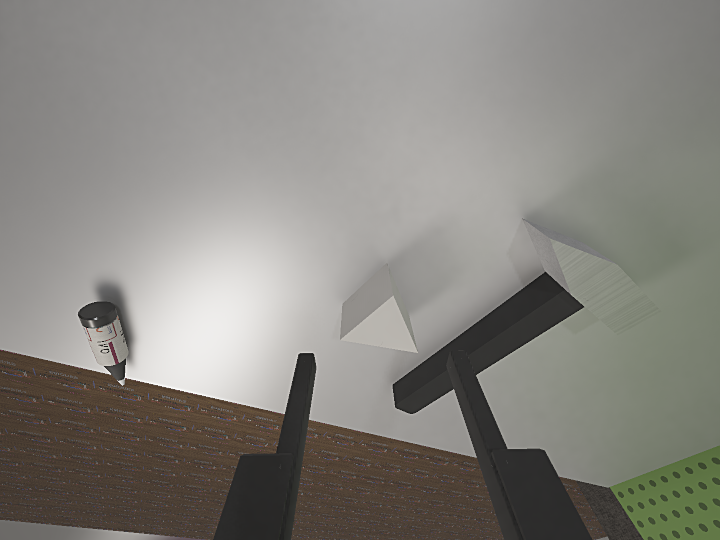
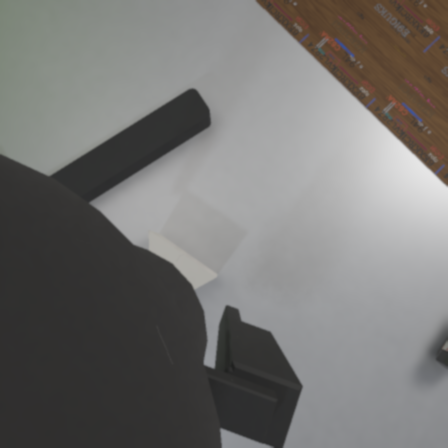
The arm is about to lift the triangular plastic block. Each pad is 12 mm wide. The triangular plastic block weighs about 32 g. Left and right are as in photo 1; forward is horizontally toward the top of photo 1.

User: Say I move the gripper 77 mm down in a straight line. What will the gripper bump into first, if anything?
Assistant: The table
